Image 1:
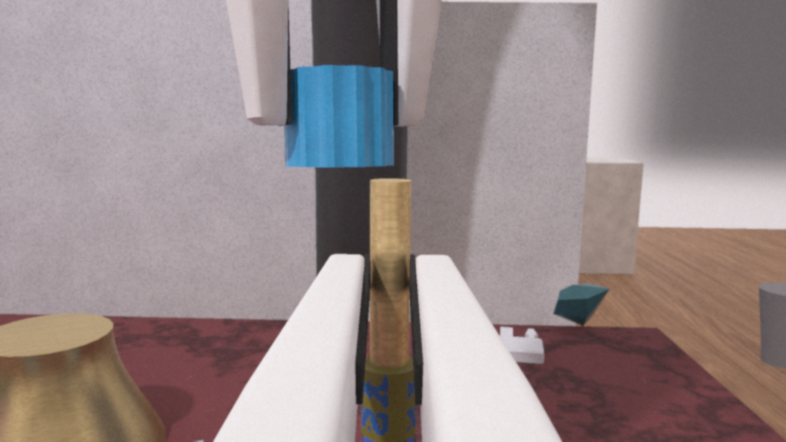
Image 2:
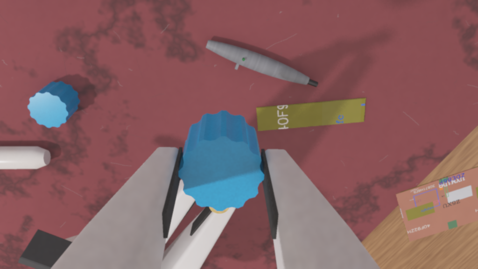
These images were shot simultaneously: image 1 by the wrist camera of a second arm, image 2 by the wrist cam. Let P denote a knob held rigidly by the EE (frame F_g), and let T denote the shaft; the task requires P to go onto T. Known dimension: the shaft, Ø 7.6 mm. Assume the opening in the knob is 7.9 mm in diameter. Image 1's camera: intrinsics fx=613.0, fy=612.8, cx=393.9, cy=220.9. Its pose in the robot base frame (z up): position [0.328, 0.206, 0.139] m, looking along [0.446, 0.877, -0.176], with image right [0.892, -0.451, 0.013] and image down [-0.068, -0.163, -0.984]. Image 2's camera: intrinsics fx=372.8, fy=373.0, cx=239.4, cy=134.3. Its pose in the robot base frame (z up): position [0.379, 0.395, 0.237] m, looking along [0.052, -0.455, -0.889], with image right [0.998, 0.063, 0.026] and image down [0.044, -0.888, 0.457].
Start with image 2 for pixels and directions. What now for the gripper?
Swing the knob's back end 2° away from the viewer, pivoting on its leading end. Shift the knob 0.5 mm to the left and 25.8 mm away from the viewer. Then push it straight on.
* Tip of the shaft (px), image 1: [390, 180]
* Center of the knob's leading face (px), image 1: [339, 165]
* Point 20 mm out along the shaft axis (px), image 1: [391, 71]
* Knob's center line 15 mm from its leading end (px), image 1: [338, 97]
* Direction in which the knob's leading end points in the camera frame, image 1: [0.01, 0.99, 0.12]
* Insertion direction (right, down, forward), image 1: [-0.01, 0.99, 0.15]
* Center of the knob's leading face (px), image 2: [222, 144]
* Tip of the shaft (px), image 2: [219, 205]
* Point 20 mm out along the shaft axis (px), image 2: [218, 243]
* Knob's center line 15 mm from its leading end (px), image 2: [221, 166]
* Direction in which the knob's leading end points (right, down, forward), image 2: [-0.03, -0.40, 0.91]
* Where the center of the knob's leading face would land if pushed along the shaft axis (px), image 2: [222, 142]
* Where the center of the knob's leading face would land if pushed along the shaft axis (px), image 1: [339, 171]
